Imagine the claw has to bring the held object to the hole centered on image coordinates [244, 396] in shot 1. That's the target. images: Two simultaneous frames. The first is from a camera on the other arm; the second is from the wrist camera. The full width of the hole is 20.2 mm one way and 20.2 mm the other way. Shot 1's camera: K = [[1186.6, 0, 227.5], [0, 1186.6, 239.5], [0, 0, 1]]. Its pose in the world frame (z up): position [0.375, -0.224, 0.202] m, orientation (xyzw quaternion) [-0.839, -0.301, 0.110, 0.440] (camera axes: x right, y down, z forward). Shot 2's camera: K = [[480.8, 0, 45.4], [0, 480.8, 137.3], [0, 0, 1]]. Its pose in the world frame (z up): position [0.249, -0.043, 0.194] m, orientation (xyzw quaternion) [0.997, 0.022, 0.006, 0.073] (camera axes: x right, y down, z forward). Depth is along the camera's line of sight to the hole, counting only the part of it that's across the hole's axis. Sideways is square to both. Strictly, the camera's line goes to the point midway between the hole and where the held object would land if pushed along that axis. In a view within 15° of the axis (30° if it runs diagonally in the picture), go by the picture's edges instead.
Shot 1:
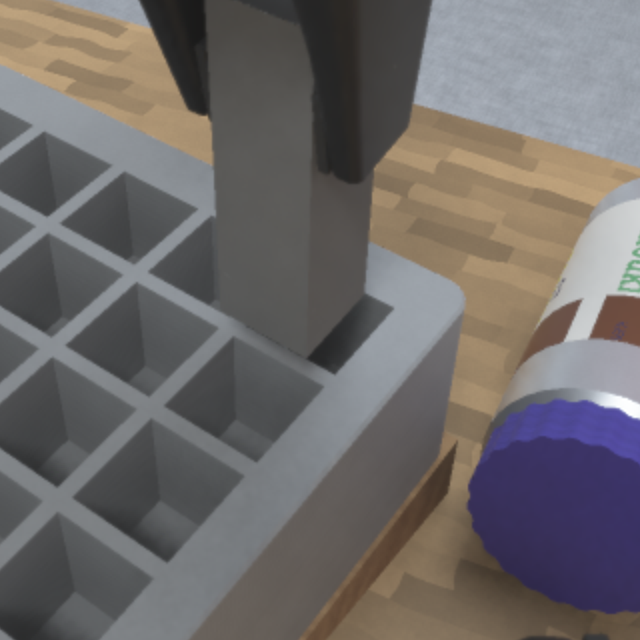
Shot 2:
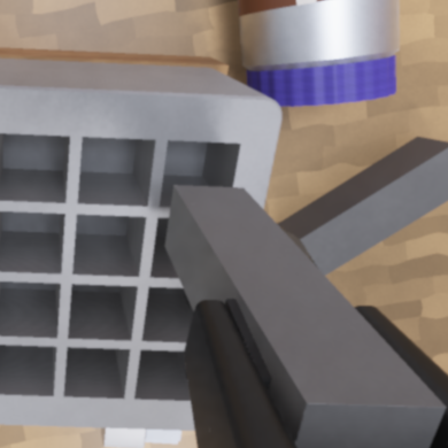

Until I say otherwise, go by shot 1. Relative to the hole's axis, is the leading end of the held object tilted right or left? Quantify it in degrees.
0°

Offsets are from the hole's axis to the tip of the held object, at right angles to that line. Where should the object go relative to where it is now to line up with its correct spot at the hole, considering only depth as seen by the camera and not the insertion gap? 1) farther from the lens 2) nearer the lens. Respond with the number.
2

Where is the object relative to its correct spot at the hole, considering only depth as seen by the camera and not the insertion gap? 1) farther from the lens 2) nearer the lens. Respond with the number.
1

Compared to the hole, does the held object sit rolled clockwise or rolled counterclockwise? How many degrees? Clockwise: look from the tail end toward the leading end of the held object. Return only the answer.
0°

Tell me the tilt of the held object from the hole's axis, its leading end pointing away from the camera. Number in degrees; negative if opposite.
+1

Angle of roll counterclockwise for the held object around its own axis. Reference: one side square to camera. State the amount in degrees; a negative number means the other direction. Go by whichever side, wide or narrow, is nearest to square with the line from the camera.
-34
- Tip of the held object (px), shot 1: (292, 302)
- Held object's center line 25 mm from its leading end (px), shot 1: (294, 199)
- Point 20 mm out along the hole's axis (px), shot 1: (243, 319)
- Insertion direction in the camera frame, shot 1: [0.02, 0.72, 0.69]
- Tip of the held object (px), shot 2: (203, 217)
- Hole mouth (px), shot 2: (187, 249)
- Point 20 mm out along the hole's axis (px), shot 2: (209, 290)
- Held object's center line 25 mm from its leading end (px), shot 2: (239, 273)
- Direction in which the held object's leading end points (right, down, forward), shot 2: [-0.01, -0.33, 0.94]
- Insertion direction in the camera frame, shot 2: [0.00, -0.31, 0.95]
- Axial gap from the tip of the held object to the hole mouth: 10 mm
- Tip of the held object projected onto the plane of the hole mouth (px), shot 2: (192, 201)
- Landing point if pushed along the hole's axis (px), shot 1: (292, 340)
